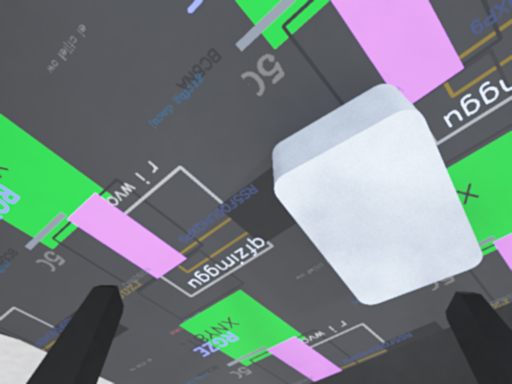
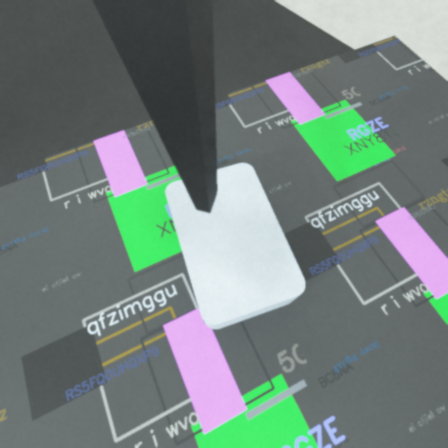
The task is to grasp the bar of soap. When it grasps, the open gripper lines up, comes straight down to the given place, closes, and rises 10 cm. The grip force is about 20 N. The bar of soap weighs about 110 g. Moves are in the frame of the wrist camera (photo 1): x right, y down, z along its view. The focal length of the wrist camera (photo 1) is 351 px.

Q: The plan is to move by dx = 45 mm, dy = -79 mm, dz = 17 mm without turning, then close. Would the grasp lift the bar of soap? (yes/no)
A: no

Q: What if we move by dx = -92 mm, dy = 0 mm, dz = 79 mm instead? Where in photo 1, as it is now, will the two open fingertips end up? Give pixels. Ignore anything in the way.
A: (4, 251) and (195, 255)

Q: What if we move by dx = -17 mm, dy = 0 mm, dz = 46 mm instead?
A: (123, 263) and (353, 267)

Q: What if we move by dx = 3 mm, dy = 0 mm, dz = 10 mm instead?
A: (140, 286) and (440, 292)

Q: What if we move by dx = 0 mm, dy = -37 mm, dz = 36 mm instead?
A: (154, 179) and (401, 184)

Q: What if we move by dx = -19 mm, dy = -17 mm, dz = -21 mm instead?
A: (9, 252) and (419, 260)

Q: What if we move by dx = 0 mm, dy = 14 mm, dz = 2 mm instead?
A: (123, 337) and (447, 343)
